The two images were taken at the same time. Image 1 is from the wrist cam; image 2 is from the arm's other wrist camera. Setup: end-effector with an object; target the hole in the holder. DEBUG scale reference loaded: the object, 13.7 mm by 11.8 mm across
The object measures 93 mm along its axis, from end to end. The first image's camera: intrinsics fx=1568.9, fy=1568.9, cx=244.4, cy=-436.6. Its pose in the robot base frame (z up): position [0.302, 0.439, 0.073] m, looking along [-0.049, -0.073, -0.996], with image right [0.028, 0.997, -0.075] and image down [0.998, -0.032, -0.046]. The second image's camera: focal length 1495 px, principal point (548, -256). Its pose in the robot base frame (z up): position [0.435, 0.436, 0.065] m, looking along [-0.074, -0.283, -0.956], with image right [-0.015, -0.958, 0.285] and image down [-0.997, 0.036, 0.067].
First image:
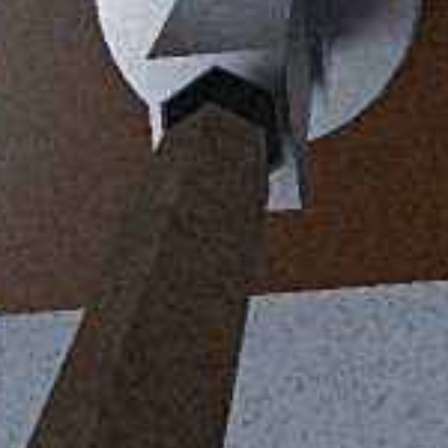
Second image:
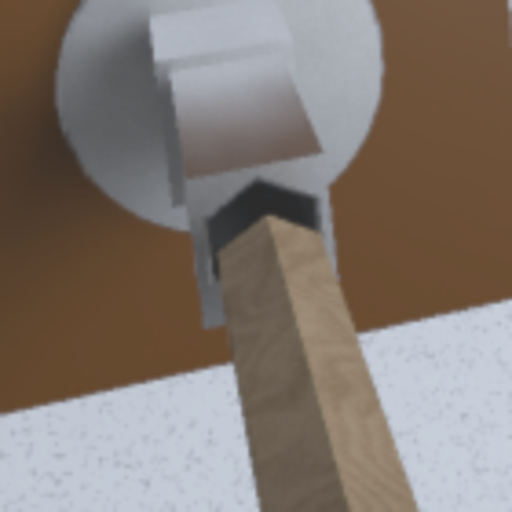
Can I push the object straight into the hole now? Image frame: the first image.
Yes. It's lined up and straight, so push it straight in.
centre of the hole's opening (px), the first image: (222, 133)
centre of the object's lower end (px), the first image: (215, 163)
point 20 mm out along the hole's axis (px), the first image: (205, 193)
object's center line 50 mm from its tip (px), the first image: (156, 358)
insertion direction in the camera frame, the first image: [0.07, 0.05, 1.00]
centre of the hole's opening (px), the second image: (264, 240)
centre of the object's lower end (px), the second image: (272, 271)
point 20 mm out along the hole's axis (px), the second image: (283, 310)
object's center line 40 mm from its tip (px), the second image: (320, 456)
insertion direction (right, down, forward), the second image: [-0.28, -0.07, 0.96]
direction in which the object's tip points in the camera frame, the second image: [-0.29, -0.08, 0.95]
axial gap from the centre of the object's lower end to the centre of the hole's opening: 9.8 mm
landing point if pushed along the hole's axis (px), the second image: (263, 238)
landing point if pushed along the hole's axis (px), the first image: (223, 136)
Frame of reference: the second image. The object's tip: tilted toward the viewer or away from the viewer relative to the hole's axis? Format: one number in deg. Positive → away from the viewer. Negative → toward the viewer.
-1.0
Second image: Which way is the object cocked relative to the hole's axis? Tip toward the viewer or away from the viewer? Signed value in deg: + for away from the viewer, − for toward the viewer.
-1.0
